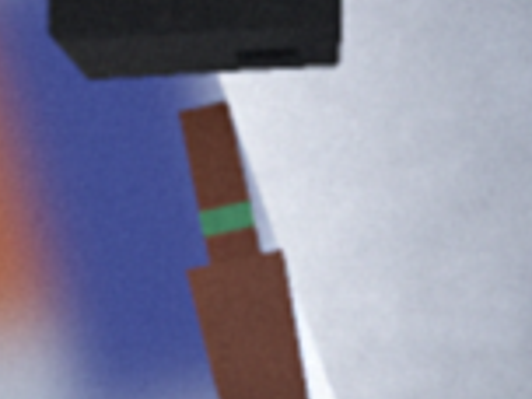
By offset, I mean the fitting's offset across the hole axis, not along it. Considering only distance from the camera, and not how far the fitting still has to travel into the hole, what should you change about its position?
Move it closer to the camera
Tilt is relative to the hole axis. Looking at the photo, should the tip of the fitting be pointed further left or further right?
It should be pointed further right.
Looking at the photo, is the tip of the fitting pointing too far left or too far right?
It's pointing too far left.
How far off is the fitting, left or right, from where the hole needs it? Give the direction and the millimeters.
5.6 mm left
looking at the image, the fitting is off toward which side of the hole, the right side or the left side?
the left side
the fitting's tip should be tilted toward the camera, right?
yes
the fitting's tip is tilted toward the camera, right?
no
